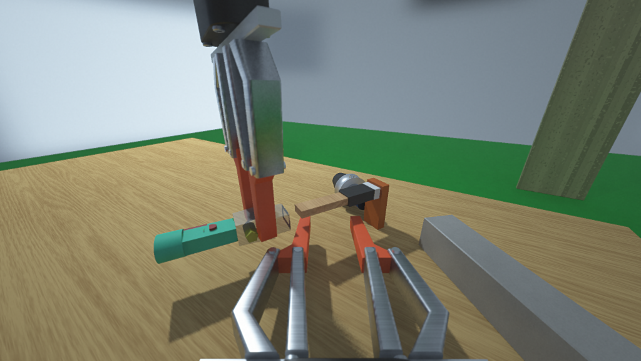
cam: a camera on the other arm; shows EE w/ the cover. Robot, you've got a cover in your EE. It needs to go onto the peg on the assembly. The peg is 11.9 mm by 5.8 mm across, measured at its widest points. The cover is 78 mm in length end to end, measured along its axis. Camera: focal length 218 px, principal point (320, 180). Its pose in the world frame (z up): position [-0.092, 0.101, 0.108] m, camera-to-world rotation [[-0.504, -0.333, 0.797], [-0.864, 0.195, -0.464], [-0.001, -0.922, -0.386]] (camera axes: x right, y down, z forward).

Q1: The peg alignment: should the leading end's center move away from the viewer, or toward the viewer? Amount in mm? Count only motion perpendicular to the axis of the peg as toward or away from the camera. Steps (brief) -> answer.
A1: Leading end at (286, 216), peg at (298, 211)
Gap along the axis ≈ 6.8 mm
Pushed straight on, it lands at (294, 213)
Its miss has a component of 4.2 px away from the viewer
Scale that way ≈ 0.46 px/mm
Offset = 4.2 / 0.46 = 9.1 mm
Answer: toward, 9.1 mm
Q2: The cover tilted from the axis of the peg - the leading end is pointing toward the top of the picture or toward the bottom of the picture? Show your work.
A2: Leading end at (286, 216)
50 mm back along its center line: (211, 235)
If it were straight, that would be at (211, 237)
The difference has a component of 2.6 px toward the top of the picture
At about 1.58 px/mm, that's 2.6 / 1.58 = 1.6 mm
Its back end leans asin(1.6 / 50) = 2° that way, so its leading end points toward the bottom of the picture
Answer: down
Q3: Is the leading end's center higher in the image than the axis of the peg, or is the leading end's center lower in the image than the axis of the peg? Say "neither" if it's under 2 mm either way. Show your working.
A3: Leading end at (286, 216), peg at (298, 211)
Gap along the axis ≈ 6.8 mm
Pushed straight on, it lands at (294, 213)
Its miss has a component of 1.5 px toward the bottom of the picture
Scale that way ≈ 1.37 px/mm
Offset = 1.5 / 1.37 = 1.1 mm
Answer: neither
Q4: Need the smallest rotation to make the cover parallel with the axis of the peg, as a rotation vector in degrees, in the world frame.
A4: [0, 0, 3]
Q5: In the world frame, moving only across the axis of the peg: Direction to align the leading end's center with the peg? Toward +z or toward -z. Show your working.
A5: Move toward the bottom of the picture ≈ -1.1 mm, along [-0.54, 0.00, -0.84]
Move away from the viewer ≈ -9.2 mm, along [0.84, 0.00, -0.54]
z: -1.1 × -0.84 + -9.2 × -0.54 = 5.9 mm
Answer: +z
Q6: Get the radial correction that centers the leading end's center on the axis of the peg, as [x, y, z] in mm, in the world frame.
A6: [-7.1, 0.0, 5.9]
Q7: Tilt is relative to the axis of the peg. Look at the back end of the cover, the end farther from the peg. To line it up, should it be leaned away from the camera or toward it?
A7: Toward it
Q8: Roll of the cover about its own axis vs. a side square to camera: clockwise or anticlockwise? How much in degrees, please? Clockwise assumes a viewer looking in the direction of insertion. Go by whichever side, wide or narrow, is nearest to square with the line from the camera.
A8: clockwise, 31°
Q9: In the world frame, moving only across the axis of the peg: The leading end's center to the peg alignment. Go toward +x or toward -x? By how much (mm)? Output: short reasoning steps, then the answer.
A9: Move toward the bottom of the picture ≈ -1.1 mm, along [-0.54, 0.00, -0.84]
Move away from the viewer ≈ -9.2 mm, along [0.84, 0.00, -0.54]
x: -1.1 × -0.54 + -9.2 × 0.84 = -7.1 mm
Answer: -x, 7.1 mm
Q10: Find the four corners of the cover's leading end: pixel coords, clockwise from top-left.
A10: (281, 202), (289, 214), (291, 230), (282, 218)
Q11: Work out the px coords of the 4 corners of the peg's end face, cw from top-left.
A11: (294, 204), (301, 211), (301, 218), (294, 211)
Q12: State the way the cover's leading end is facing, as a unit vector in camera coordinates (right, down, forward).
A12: [0.89, -0.18, 0.41]
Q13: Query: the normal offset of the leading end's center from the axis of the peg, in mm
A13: 9.2 mm
